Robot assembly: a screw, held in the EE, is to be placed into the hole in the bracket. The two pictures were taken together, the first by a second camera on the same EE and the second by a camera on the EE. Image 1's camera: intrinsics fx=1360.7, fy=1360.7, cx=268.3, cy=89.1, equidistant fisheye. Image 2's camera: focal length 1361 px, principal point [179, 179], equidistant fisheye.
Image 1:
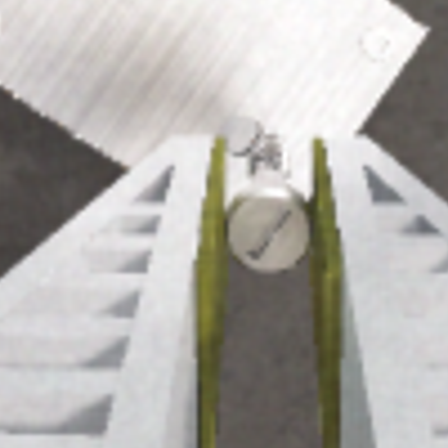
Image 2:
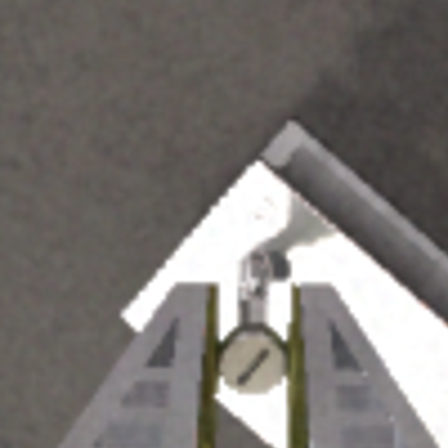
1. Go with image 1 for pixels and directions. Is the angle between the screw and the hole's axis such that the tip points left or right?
right
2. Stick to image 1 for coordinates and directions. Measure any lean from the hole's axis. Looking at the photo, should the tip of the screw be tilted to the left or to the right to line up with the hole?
To the left.
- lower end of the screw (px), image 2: [253, 263]
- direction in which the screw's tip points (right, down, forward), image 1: [0.00, -0.23, 0.97]
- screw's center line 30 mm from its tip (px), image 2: [252, 357]
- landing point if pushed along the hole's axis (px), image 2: [257, 258]
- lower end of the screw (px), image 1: [268, 147]
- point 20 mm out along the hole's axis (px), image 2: [237, 324]
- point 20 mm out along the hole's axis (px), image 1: [288, 181]
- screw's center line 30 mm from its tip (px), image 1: [268, 225]
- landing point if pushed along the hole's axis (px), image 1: [264, 144]
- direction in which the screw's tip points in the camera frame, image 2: [0.05, -0.36, 0.93]
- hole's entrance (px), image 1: [242, 136]
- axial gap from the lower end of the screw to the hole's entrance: 2 mm
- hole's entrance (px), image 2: [275, 268]
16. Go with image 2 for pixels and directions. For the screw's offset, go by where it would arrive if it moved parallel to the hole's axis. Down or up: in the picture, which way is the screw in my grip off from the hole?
up
